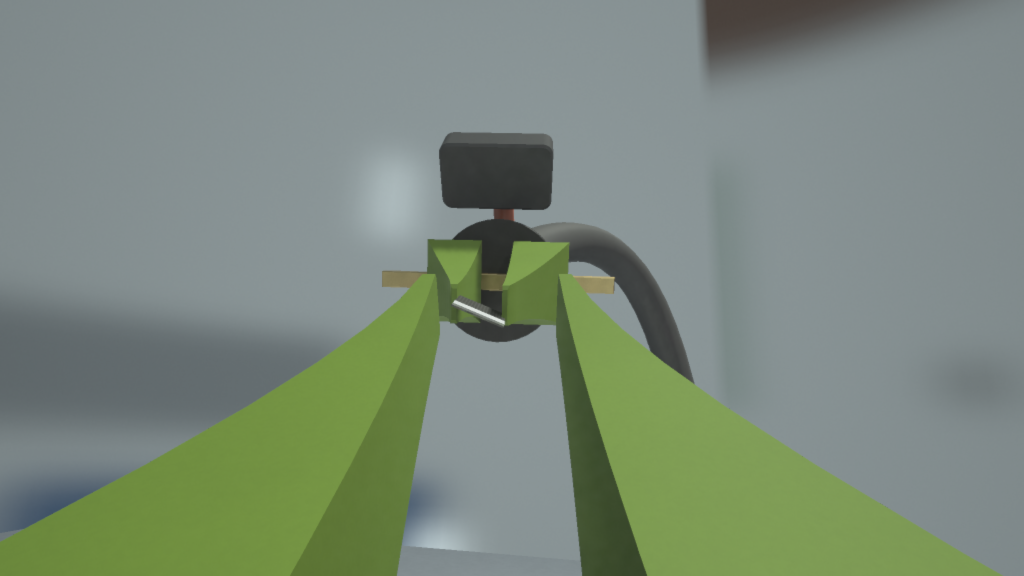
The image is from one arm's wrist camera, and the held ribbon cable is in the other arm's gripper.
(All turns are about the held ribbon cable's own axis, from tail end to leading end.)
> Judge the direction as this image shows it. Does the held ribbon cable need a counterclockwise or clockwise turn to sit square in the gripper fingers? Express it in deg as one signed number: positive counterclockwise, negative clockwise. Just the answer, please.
21.8

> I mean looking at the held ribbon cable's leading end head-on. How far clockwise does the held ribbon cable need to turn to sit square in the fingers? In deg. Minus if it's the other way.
-21.8

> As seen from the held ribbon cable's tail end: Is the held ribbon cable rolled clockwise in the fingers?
no
